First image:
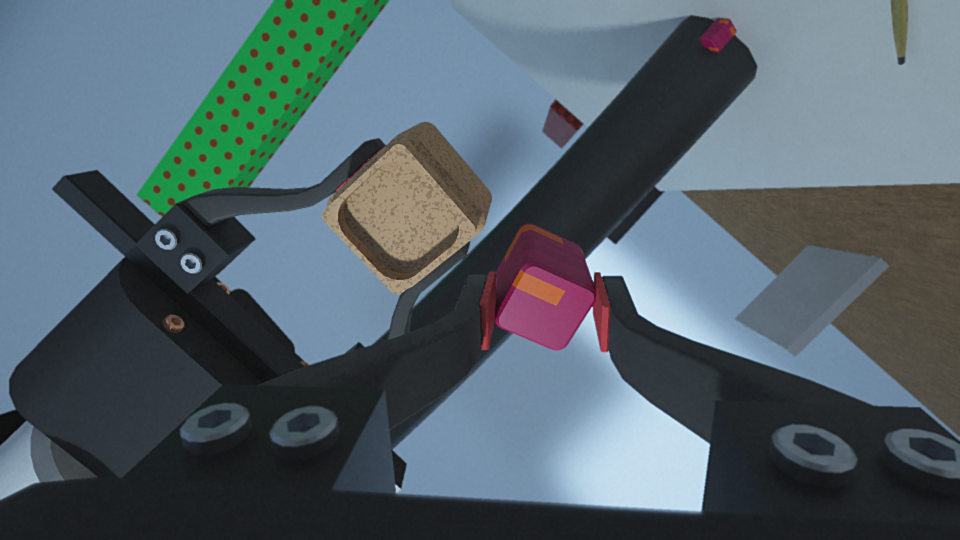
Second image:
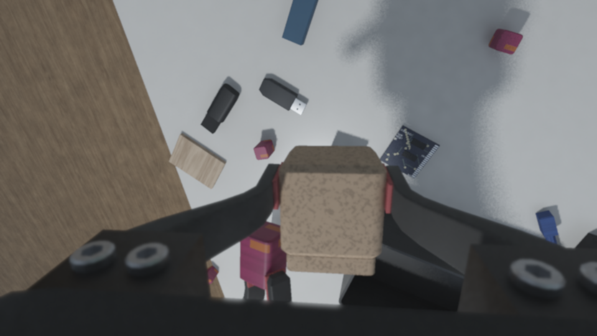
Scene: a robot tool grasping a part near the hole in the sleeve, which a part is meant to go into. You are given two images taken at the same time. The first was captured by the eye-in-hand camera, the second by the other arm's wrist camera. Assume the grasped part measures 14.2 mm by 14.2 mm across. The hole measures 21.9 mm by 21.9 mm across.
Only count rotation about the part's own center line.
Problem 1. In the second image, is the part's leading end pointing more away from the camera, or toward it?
toward

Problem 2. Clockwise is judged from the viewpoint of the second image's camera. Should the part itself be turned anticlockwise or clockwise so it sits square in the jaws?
clockwise

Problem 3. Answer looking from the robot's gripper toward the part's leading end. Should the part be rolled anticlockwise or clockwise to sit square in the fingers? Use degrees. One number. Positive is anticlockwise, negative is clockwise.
+28

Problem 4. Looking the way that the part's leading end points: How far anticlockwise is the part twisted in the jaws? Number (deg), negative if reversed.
-28
